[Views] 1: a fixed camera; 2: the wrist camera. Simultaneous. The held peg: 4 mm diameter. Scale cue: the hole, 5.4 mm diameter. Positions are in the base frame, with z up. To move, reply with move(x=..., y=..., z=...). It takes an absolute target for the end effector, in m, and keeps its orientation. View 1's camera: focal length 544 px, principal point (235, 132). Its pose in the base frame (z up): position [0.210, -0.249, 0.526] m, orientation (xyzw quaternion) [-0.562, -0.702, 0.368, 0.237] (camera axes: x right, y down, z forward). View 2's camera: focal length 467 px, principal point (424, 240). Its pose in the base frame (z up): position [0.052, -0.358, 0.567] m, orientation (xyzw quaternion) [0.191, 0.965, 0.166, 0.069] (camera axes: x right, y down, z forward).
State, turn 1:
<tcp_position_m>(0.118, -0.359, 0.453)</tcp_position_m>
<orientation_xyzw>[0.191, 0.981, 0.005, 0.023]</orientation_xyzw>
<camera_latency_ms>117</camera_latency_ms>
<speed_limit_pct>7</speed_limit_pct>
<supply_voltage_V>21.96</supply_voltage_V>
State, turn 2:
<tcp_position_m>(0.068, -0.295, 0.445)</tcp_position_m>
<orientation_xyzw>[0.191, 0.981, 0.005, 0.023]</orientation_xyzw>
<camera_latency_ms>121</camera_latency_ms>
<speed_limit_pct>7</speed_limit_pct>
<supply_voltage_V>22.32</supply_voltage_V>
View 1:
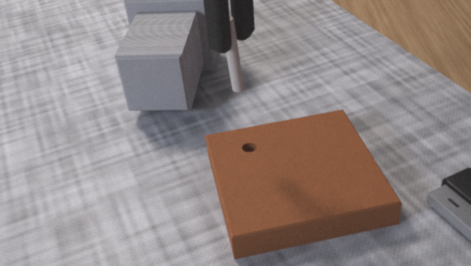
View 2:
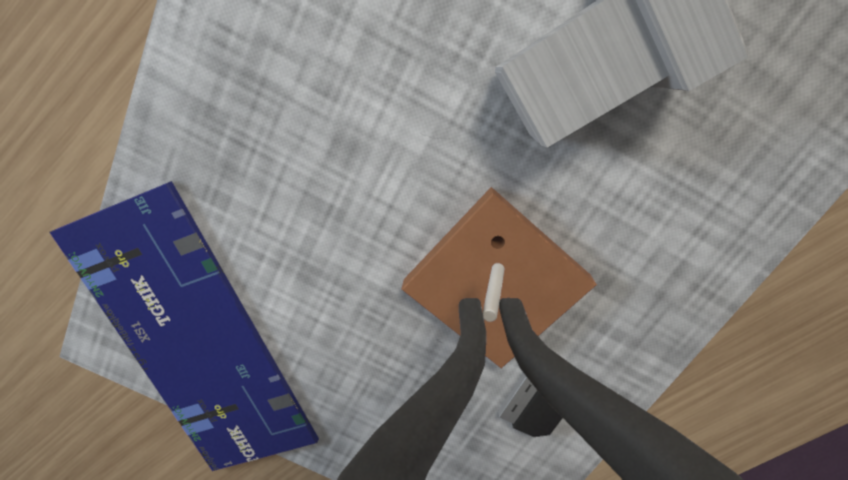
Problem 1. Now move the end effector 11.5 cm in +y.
move(x=0.068, y=-0.180, z=0.445)

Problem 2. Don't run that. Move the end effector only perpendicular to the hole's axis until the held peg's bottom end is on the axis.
move(x=0.067, y=-0.293, z=0.445)

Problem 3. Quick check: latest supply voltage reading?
22.32 V
